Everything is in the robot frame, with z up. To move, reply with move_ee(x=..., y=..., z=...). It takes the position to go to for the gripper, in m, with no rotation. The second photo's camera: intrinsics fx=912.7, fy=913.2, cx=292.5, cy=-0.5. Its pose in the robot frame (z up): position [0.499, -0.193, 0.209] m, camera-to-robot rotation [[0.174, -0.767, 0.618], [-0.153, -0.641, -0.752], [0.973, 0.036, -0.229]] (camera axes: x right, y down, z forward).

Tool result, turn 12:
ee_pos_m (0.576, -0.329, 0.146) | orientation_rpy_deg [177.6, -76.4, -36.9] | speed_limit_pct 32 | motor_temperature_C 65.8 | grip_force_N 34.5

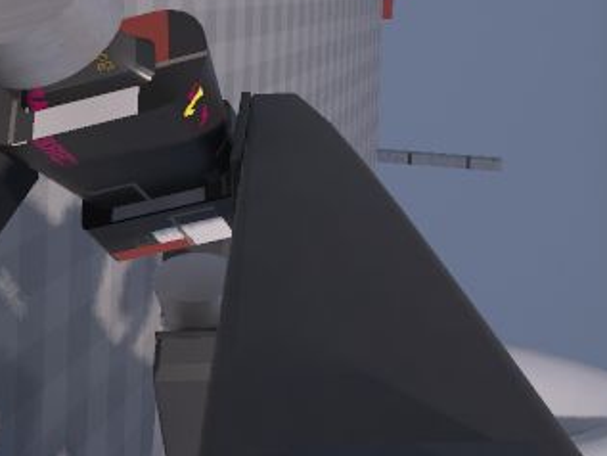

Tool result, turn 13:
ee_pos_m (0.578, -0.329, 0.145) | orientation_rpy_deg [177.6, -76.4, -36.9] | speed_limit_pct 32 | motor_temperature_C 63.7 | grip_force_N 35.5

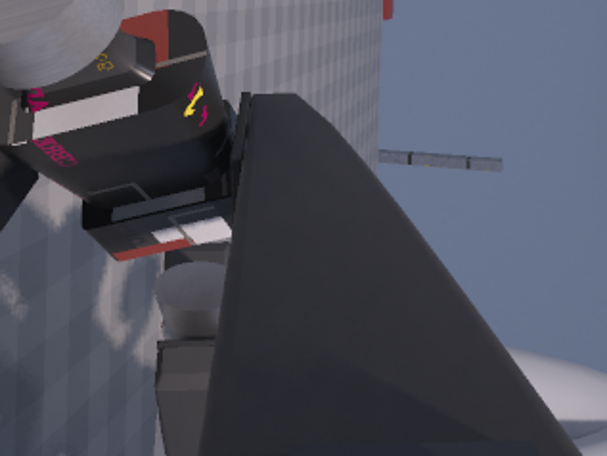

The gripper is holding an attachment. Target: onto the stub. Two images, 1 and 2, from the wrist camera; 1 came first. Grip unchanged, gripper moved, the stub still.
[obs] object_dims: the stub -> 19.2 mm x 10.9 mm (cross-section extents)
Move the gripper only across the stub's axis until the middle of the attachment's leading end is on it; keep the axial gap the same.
move_ee(x=0.573, y=-0.329, z=0.146)
